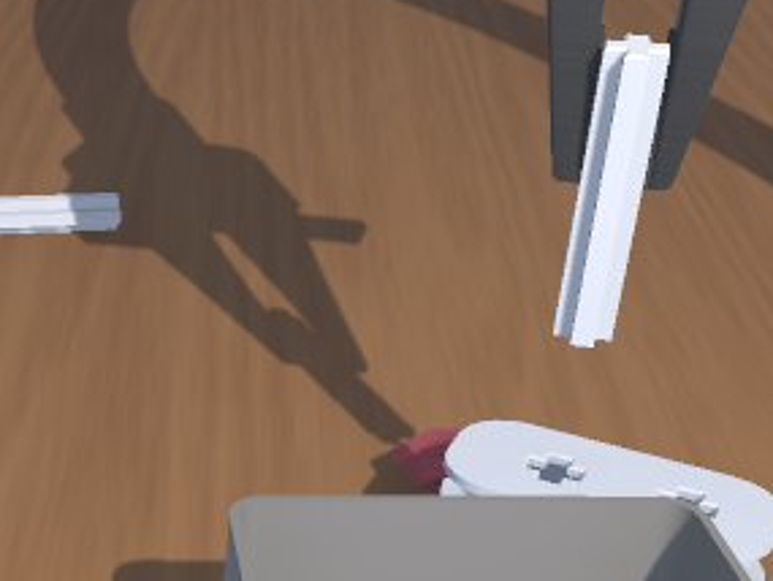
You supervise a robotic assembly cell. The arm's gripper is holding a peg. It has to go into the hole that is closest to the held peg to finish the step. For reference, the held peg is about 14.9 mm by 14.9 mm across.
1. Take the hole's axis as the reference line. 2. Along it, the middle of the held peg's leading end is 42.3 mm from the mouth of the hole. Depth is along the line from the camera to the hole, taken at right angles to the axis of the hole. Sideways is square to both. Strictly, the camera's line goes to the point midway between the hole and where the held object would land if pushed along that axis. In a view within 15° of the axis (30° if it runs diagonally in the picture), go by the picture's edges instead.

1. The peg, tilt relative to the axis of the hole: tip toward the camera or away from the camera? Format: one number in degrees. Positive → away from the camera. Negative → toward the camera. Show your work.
Tip at (581, 334)
50 mm back along its center line: (614, 163)
If it were straight, that would be at (618, 157)
The difference has a component of 5.9 px toward the camera
At about 1.34 px/mm, that's 5.9 / 1.34 = 4.4 mm
Its top leans asin(4.4 / 50) = 5° that way, so its tip points away from the camera
Final answer: 5

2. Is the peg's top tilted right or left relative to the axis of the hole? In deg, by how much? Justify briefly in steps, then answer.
Tip at (581, 334)
50 mm back along its center line: (614, 163)
If it were straight, that would be at (618, 157)
The difference has a component of 2.1 px left
At about 4.17 px/mm, that's 2.1 / 4.17 = 0.5 mm
Its top leans asin(0.5 / 50) = 1° that way, so its tip points right
Final answer: 1 degree left

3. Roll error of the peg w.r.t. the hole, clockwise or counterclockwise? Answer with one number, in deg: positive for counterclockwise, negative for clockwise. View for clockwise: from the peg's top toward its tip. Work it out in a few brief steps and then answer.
Across its tip, its midline runs from (555, 331) to (608, 336)
Matched to the hole, that would run from (556, 328) to (607, 340)
So it's rolled about 15° counterclockwise
Final answer: 15
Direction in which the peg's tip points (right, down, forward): [0.05, 0.81, 0.59]
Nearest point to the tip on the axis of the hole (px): (581, 334)
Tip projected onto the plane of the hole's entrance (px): (554, 467)
